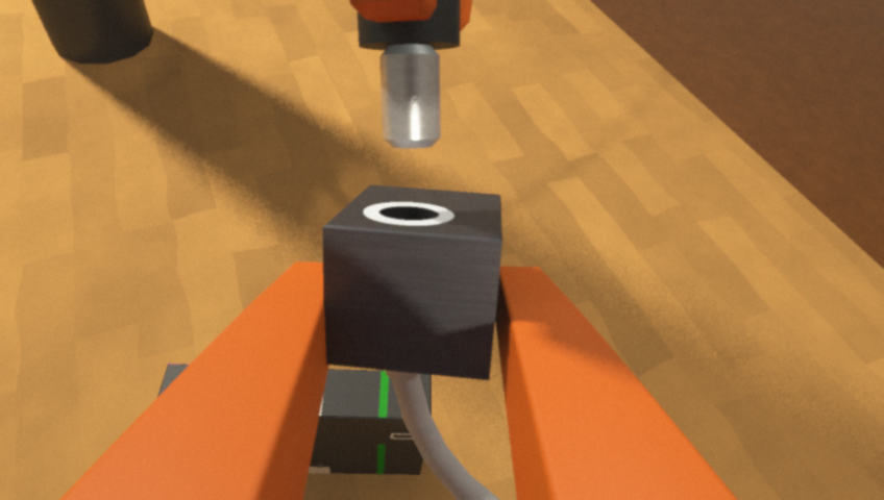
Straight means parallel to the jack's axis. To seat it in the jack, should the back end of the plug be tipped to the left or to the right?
right

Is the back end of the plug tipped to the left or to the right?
left

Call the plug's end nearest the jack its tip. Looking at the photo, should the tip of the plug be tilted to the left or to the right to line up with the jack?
To the left.

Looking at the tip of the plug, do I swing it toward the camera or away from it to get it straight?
Away
